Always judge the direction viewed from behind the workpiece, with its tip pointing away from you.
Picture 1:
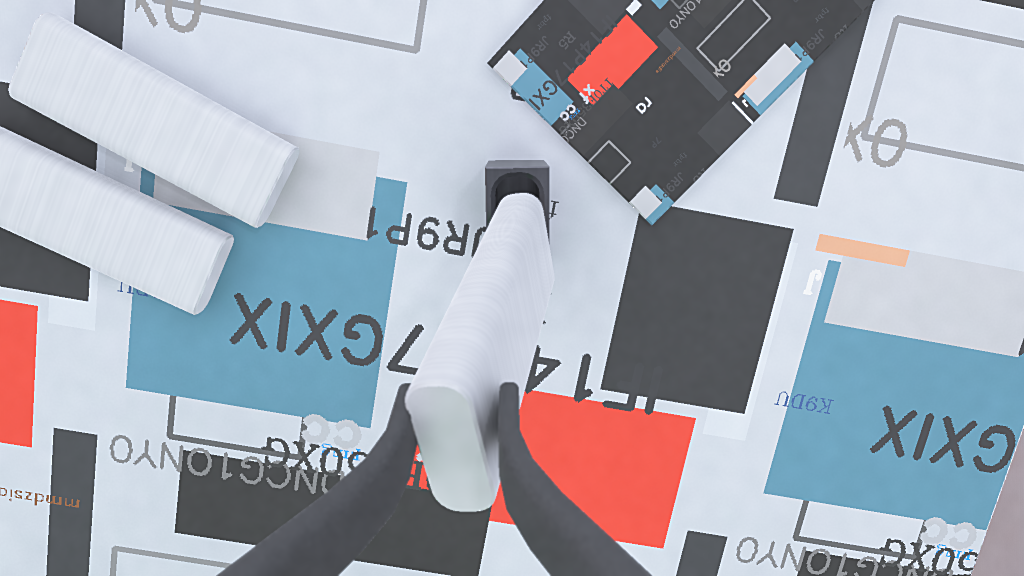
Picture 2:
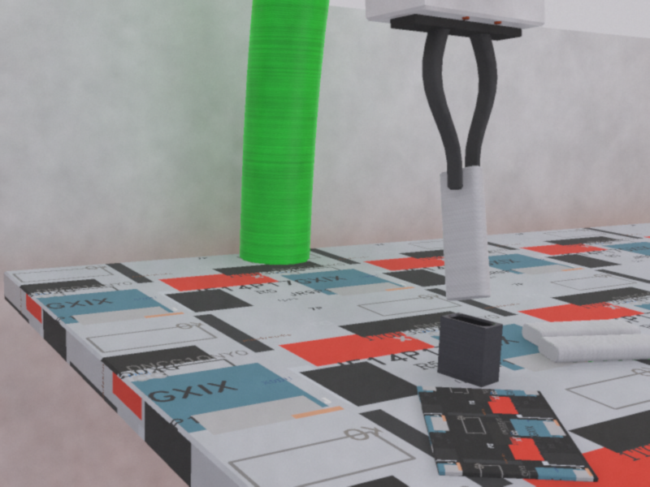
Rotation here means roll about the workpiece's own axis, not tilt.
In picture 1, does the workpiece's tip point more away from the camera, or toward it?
Away
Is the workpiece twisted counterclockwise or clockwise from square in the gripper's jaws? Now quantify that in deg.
Counterclockwise, 10 degrees
